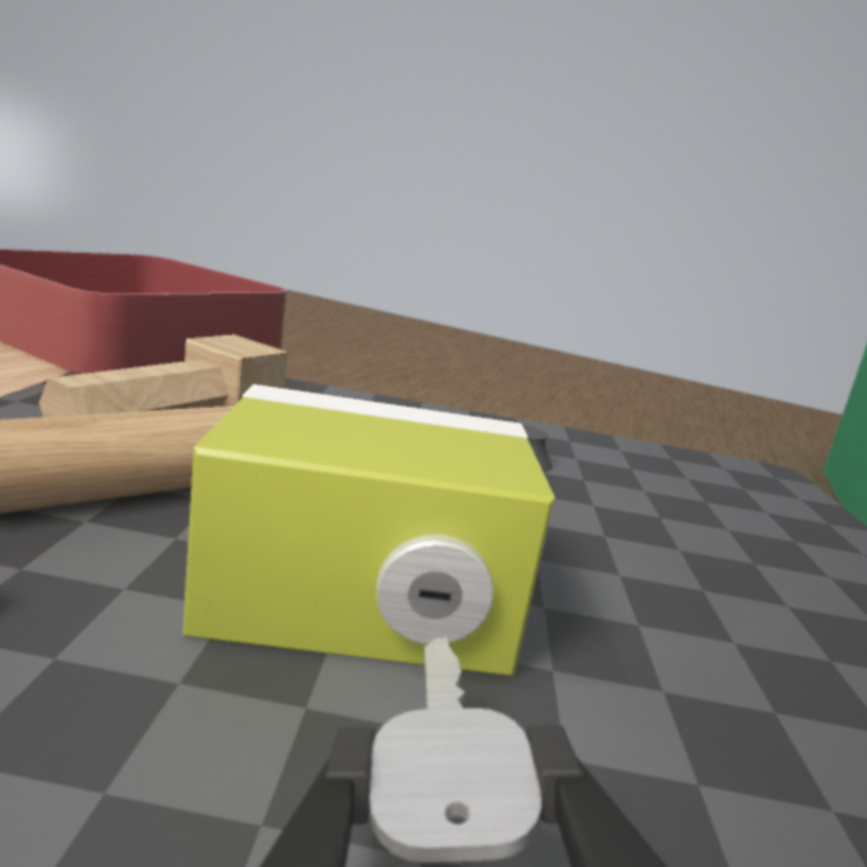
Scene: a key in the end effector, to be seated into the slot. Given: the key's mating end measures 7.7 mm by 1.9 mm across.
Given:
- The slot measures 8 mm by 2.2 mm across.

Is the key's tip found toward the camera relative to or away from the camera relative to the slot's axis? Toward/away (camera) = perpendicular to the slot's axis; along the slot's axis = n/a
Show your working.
Leading end at [441, 641], slot at [435, 595]
Gap along the axis ≈ 17.0 mm
Pushed straight in, it lands at [439, 597]
Its miss has a component of 2.8 px away from the camera
Scale that way ≈ 3.53 px/mm
Offset = 2.8 / 3.53 = 0.8 mm
Answer: Away
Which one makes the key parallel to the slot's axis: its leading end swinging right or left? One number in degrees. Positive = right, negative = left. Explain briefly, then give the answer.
Leading end at [441, 641]
30 mm back along its center line: [450, 748]
If it were straight, that would be at [446, 748]
The difference has a component of 4.2 px right
At about 5.6 px/mm, that's 4.2 / 5.6 = 0.8 mm
Its rear end leans asin(0.8 / 30) = 2° that way, so its leading end points left
Answer: 2
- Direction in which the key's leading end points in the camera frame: [-0.04, -0.28, 0.96]
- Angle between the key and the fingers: 16°
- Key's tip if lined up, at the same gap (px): [436, 638]
